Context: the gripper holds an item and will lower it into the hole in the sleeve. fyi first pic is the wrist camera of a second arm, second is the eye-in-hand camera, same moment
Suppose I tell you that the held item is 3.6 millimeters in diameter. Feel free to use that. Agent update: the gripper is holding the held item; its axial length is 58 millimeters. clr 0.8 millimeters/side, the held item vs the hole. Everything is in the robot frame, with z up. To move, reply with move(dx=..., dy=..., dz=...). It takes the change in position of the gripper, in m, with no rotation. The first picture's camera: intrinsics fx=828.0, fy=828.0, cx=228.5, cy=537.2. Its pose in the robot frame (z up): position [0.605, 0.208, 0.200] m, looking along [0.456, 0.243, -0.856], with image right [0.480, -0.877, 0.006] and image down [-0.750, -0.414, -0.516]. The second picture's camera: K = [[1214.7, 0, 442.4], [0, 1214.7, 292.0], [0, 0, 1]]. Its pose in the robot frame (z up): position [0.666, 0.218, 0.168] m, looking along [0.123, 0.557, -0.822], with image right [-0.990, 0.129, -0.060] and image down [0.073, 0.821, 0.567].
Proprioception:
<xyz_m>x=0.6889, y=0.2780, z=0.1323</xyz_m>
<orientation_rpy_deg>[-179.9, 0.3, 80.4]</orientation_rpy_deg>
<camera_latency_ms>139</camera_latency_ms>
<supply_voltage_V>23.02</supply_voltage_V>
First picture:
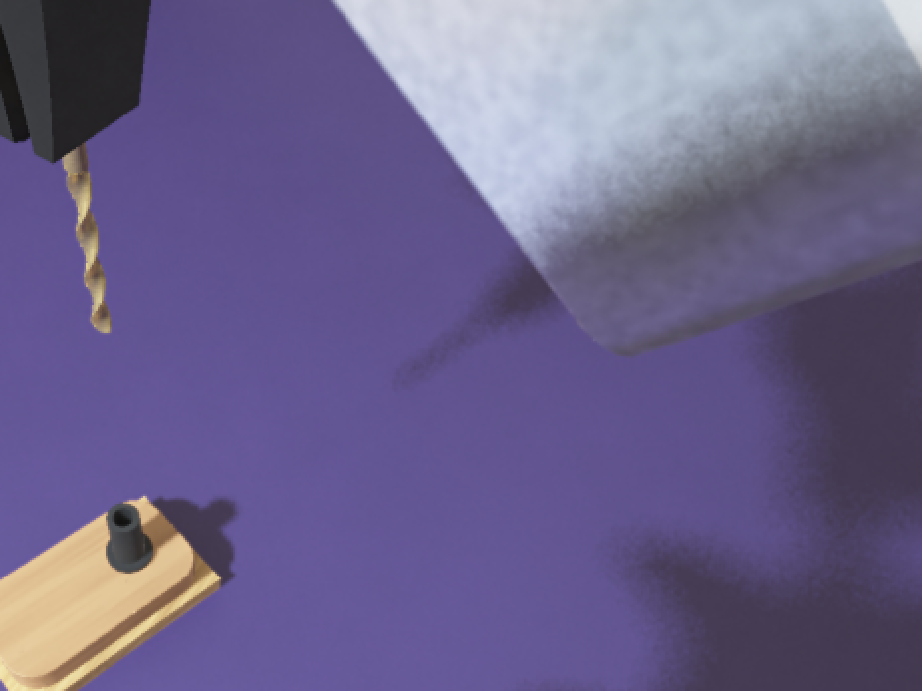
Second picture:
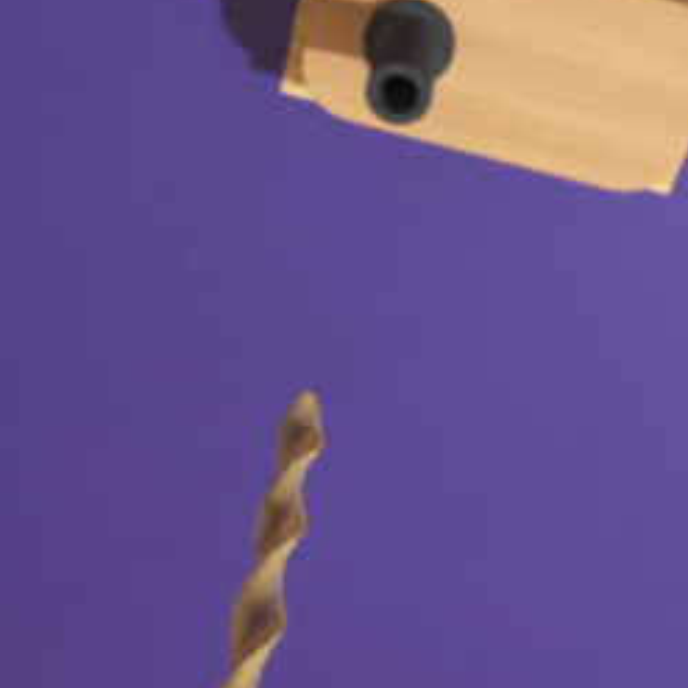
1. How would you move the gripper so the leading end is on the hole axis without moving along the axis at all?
move(dx=-0.0012, dy=0.0025, dz=0.0000)
